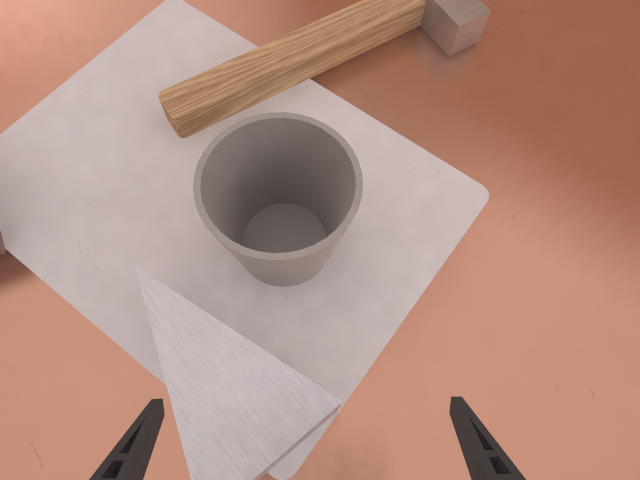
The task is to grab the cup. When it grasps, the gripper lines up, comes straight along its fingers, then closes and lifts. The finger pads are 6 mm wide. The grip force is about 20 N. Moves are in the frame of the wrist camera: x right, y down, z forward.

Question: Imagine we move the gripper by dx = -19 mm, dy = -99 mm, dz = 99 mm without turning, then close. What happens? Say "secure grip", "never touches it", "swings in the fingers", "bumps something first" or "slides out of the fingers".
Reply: never touches it
